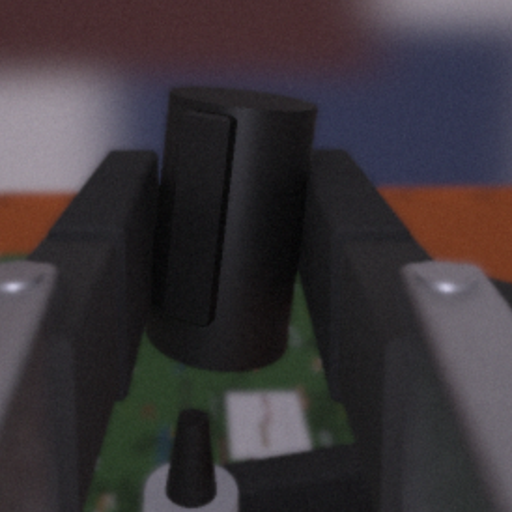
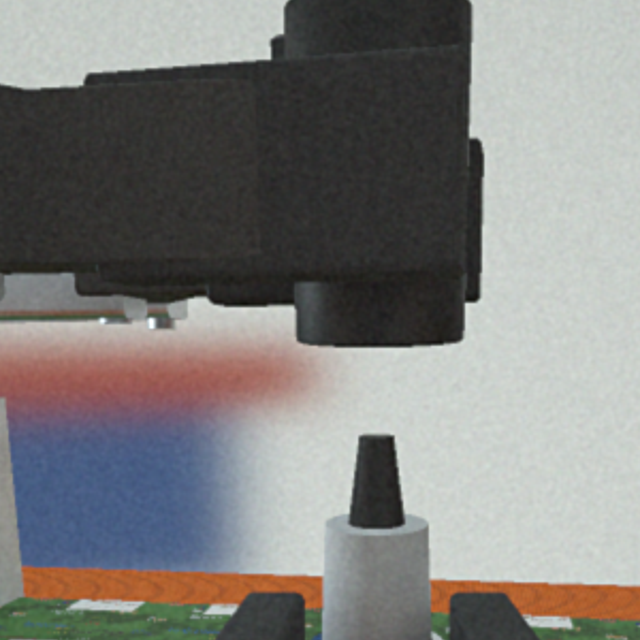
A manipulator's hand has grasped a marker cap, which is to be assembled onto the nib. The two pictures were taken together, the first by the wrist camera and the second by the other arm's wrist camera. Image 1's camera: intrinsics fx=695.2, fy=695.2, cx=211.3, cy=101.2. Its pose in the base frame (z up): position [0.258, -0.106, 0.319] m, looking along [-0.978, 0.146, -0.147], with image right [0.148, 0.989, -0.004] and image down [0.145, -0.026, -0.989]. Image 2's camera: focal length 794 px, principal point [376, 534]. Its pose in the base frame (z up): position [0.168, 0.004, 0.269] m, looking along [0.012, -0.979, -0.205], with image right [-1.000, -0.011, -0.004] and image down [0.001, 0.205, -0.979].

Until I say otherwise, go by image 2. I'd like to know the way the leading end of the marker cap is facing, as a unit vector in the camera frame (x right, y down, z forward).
[0.01, 0.95, 0.31]
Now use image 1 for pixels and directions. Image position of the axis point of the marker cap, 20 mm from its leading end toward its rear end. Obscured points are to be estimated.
[232, 196]
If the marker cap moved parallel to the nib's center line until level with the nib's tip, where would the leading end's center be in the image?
[213, 413]
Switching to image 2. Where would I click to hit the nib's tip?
[376, 435]
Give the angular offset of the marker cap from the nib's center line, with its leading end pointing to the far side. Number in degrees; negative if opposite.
4
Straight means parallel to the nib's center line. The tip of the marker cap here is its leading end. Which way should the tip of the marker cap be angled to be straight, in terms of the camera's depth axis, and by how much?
Toward the camera, 4°
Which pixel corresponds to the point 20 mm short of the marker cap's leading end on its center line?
[379, 154]
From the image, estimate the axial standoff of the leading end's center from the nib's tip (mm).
12
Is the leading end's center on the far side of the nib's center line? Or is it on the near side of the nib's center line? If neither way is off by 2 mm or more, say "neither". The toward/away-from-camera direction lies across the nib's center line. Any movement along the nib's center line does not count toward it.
Near side
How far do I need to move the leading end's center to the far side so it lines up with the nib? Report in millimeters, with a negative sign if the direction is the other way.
3
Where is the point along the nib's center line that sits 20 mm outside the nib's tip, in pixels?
[376, 267]
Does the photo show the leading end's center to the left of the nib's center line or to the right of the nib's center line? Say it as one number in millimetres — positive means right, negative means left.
0
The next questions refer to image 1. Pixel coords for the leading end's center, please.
[216, 336]
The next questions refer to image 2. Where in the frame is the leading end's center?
[380, 340]
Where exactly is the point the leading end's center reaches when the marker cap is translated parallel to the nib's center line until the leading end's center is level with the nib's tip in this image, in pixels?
[380, 438]
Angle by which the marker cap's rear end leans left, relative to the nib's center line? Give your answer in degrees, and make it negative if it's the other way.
0
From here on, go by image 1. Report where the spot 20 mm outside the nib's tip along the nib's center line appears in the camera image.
[198, 280]
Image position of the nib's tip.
[193, 416]
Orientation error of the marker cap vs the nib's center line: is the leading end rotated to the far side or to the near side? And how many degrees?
0°
